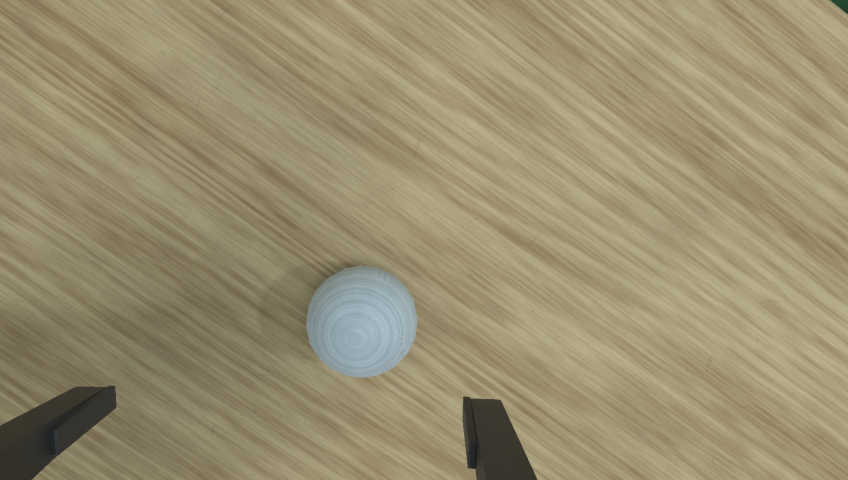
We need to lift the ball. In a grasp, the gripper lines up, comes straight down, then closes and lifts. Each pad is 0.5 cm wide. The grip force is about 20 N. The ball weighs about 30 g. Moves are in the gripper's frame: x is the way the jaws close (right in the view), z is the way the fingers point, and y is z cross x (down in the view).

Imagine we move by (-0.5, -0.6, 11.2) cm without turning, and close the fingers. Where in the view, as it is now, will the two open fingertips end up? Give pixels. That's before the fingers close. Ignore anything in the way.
(247, 269) and (437, 274)

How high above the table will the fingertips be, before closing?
2.2 cm

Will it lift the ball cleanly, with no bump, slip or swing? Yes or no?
No
